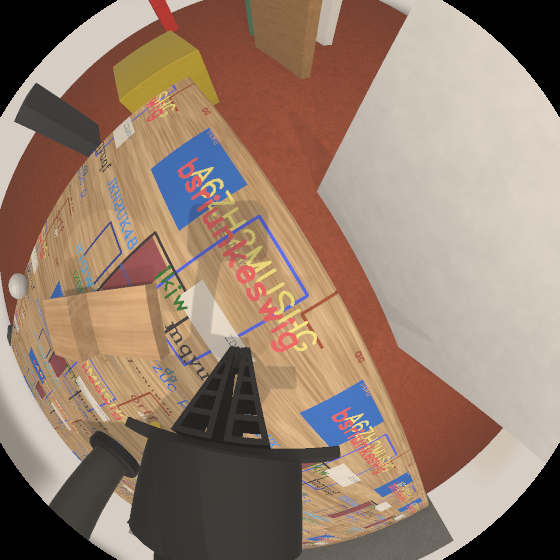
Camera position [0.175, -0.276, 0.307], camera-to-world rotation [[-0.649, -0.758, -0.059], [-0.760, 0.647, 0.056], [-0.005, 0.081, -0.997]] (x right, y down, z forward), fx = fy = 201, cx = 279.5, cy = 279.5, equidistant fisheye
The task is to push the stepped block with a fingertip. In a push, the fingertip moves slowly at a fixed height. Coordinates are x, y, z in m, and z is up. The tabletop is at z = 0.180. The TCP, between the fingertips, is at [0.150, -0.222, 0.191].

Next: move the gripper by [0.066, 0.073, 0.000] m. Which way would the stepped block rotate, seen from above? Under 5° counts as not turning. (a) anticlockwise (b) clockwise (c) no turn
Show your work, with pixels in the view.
The push goes from [241, 350] to [122, 333].
In the view, it goes mostly left.
The center of mass is at [86, 324].
The push's line passes through the center of mass.
Pushing left, through the center of mass, slides it with almost no turn.
Answer: c

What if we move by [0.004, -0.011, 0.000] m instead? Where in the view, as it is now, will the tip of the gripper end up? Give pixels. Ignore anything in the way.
[249, 336]
